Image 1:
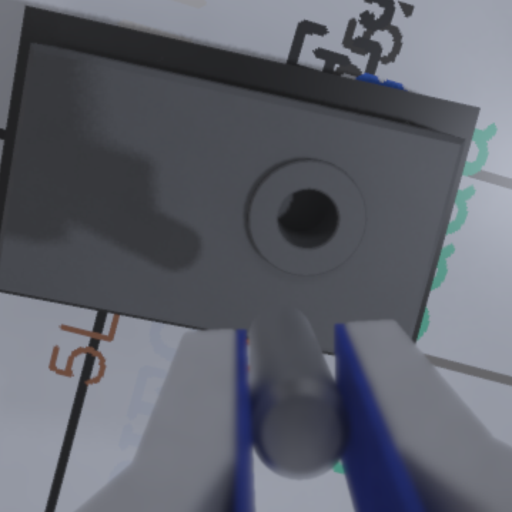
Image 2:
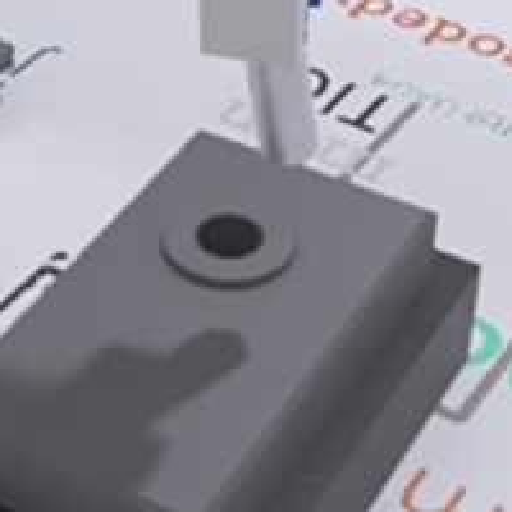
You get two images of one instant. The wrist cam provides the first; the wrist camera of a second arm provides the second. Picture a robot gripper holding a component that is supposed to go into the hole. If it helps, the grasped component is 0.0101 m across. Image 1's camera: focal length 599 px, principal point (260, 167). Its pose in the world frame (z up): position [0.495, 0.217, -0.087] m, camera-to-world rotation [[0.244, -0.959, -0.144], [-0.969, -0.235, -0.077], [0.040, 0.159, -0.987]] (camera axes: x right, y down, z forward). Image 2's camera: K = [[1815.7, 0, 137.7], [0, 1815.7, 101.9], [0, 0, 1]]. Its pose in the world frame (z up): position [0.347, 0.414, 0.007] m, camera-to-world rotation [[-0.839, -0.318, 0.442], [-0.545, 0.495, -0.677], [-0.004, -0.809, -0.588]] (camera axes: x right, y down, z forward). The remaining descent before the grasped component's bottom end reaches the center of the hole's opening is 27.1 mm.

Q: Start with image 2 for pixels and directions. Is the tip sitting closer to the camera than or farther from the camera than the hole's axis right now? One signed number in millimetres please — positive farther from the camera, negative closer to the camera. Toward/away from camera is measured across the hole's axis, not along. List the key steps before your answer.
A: Image 2: tip at (290, 152), hole at (229, 235)
Image 1: tip at (280, 334), hole at (307, 219)
Let g be the gap along the axis, d the offset away from image 2's camera, and s the offset to the right in image 2
s ≈ 9.9 mm
In image 2 it looks 14.0 mm out along the axis: 0.76 g + 0.65 d - 0.01 s = 14.0
In image 1 it looks -12.0 mm across the axis (right is positive): 0.98 d - 0.2 s = -12.0
Solving: g = 27.3 mm, d = -10.2 mm
=> -10.2
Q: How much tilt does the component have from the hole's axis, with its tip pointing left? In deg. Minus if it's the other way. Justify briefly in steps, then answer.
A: Tip at (290, 152)
10 mm back along its center line: (282, 103)
If it were straight, that would be at (293, 104)
The difference has a component of 10.7 px left
At about 6.17 px/mm, that's 10.7 / 6.17 = 1.7 mm
Its rear end leans asin(1.7 / 10) = 10° that way, so its tip points right
=> -10
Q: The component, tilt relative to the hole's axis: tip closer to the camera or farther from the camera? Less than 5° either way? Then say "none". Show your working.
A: Tip at (290, 152)
10 mm back along its center line: (282, 103)
If it were straight, that would be at (293, 104)
The difference has a component of 1.0 px farther from the camera
At about 3.61 px/mm, that's 1.0 / 3.61 = 0.3 mm
Its rear end leans asin(0.3 / 10) = 2° that way, so its tip points closer to the camera
=> none
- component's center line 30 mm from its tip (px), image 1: (295, 406)
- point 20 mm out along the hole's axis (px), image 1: (321, 248)
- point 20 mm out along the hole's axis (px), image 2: (232, 146)
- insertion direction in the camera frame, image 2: [0.00, 0.81, 0.59]
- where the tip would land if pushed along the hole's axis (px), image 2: (283, 275)
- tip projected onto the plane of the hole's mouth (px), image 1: (270, 277)
